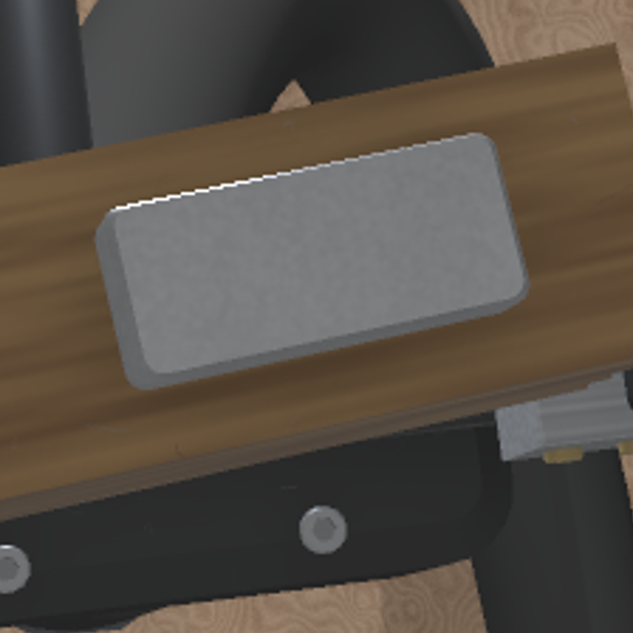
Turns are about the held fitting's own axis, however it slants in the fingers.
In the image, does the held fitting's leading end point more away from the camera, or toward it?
toward
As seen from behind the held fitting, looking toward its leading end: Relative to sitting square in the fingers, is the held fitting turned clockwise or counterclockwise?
clockwise
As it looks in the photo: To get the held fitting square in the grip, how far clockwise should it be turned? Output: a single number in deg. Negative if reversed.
6
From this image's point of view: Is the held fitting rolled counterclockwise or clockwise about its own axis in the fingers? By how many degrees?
6° counterclockwise
